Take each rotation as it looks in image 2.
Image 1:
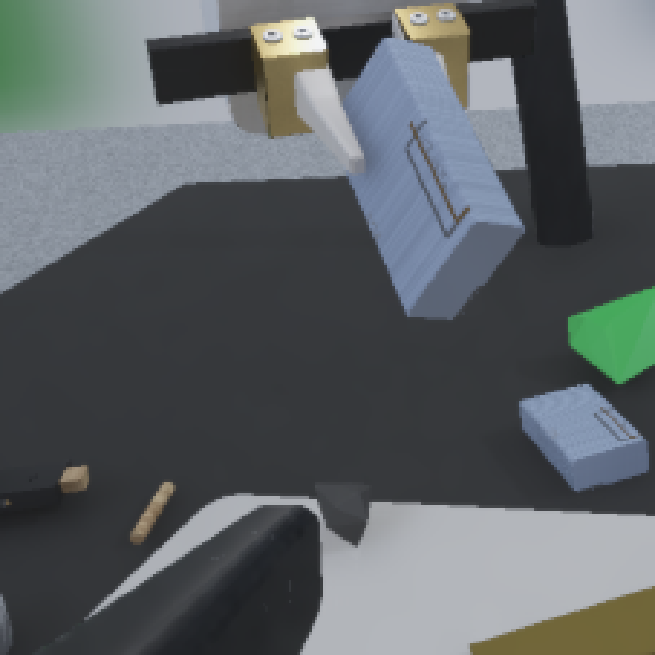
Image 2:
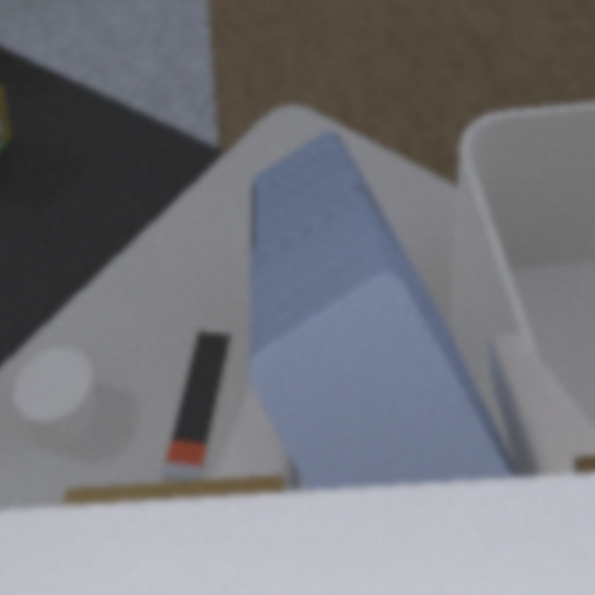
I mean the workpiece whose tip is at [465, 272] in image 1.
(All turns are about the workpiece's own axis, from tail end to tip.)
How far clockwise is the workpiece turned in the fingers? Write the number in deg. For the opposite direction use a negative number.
-27
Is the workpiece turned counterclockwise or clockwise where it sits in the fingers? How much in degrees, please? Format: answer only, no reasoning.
27 deg counterclockwise
